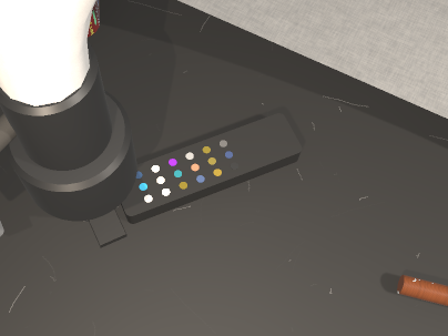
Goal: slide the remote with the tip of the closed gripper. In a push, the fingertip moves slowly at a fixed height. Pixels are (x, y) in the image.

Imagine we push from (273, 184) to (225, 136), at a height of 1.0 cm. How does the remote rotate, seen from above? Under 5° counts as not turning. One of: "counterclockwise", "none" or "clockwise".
counterclockwise
